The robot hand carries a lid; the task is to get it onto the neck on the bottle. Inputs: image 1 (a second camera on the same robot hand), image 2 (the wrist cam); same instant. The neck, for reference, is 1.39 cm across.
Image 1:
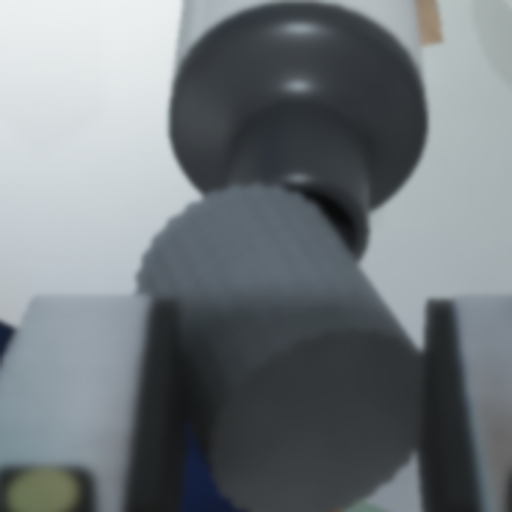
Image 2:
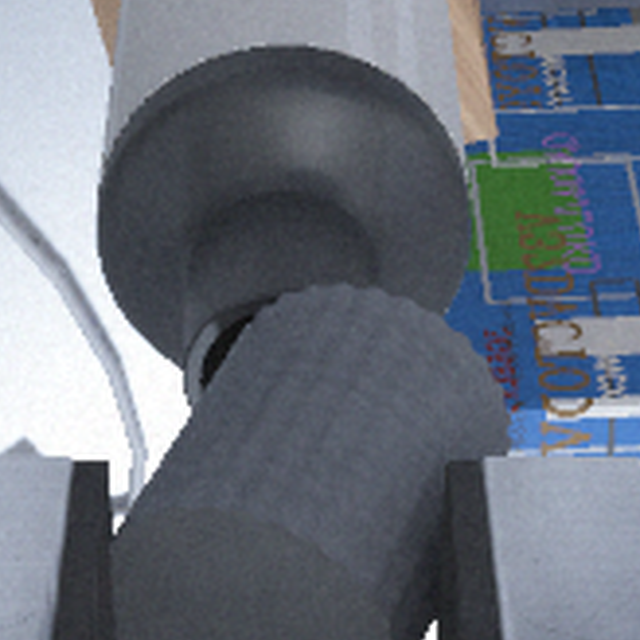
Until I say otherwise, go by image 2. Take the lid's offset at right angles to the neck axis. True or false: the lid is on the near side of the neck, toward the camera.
True

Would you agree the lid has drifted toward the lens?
Yes

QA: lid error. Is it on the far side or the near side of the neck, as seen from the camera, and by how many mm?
Near side, 1 mm

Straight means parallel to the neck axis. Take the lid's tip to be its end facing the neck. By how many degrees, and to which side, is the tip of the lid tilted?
21° to the right

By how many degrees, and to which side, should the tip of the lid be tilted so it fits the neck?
21° to the left

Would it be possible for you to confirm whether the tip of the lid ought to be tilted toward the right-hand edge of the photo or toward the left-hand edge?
It ought to be tilted toward the left-hand edge.

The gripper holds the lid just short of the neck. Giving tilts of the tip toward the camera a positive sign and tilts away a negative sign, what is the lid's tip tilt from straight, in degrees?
+4°

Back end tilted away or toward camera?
away

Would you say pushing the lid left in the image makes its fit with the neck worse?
No

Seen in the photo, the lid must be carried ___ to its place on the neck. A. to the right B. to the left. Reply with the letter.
B

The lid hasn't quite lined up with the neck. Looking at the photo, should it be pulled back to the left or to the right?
It should be pulled back to the left.
